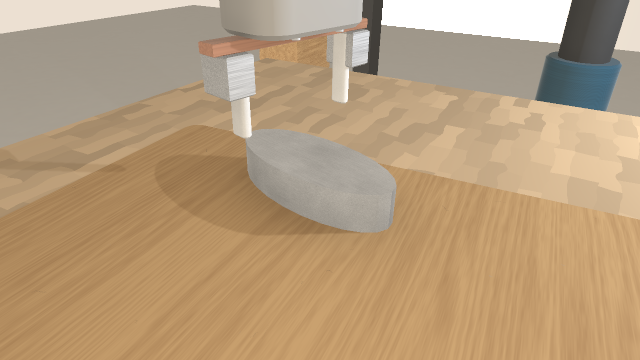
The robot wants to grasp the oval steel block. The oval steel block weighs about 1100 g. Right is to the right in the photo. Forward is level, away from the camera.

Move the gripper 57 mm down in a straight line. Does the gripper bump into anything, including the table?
Yes
